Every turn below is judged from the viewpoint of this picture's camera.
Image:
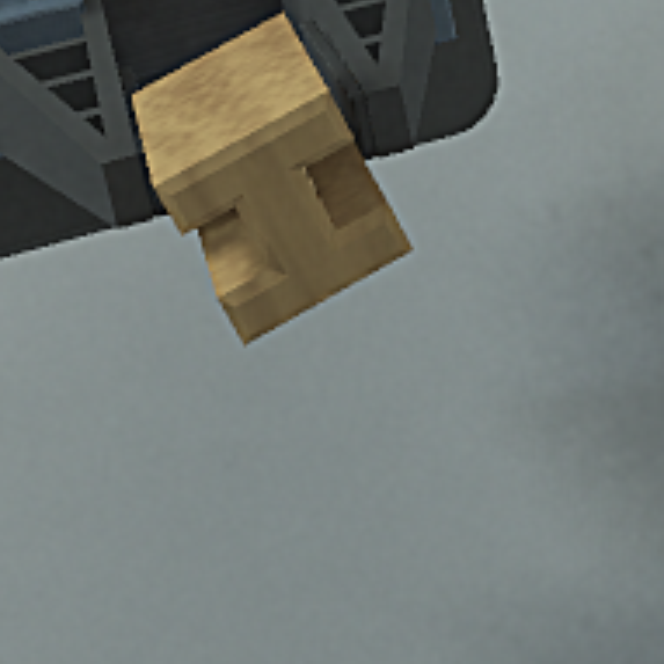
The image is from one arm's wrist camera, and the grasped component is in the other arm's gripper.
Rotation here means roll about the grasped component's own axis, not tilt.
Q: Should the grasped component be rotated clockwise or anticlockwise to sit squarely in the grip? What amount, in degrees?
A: clockwise, 15°

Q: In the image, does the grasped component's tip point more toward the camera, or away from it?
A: toward
